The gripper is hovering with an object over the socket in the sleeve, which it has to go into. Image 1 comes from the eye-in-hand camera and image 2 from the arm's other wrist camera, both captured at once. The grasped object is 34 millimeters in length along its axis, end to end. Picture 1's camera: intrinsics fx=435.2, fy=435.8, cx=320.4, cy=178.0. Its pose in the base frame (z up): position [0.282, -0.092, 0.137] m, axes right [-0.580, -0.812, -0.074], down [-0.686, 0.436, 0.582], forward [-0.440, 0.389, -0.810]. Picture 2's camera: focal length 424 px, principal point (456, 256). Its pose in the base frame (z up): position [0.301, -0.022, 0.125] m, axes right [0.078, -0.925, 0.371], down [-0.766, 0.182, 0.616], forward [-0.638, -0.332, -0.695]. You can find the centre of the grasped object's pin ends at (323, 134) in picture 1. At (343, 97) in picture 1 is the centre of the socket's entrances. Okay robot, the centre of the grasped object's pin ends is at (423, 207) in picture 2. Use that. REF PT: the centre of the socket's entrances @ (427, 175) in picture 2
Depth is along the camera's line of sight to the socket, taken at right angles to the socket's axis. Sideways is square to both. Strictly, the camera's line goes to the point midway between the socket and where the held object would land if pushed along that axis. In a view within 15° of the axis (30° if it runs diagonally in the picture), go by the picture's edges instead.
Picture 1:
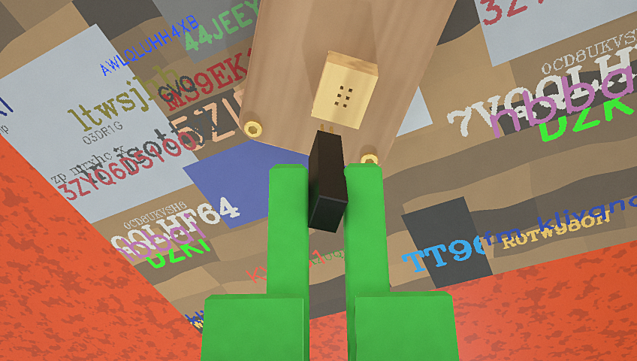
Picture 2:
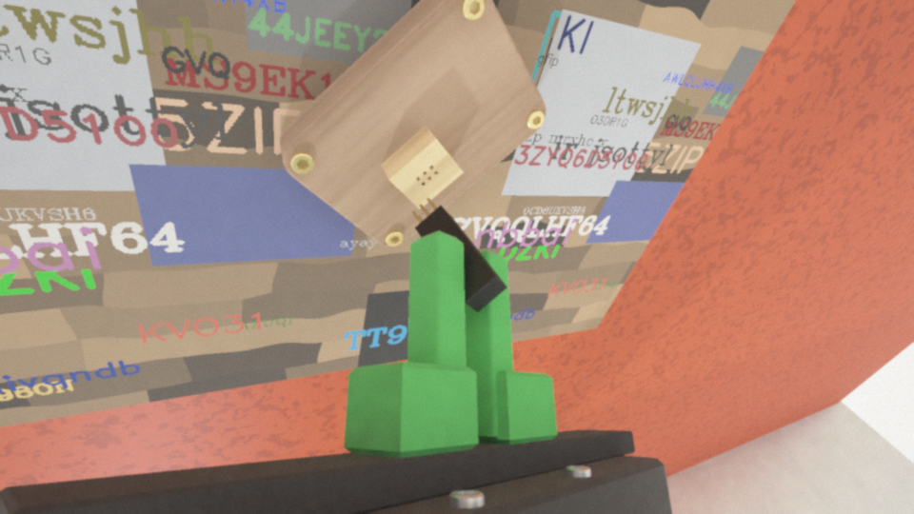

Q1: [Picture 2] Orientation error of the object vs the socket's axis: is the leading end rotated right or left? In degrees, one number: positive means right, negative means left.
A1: -3.5
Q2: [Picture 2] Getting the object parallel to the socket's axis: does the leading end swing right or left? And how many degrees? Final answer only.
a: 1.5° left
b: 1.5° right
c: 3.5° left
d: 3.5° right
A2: d
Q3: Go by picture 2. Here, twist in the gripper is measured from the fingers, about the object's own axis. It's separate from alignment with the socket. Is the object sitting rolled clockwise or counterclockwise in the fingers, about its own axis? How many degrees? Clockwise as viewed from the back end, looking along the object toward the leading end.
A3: 16.1° clockwise
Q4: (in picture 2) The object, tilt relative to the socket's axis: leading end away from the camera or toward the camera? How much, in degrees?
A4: 4.1° toward
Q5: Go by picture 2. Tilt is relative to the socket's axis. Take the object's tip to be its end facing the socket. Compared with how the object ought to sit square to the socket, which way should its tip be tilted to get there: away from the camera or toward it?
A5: Away from the camera
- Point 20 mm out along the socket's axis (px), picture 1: (340, 131)
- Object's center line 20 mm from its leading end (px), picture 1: (325, 176)
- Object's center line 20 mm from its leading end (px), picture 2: (457, 255)
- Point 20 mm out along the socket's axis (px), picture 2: (452, 213)
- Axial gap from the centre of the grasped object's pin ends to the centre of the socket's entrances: 14.7 mm
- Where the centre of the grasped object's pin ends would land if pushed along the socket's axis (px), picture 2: (407, 180)
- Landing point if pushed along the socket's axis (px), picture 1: (327, 109)
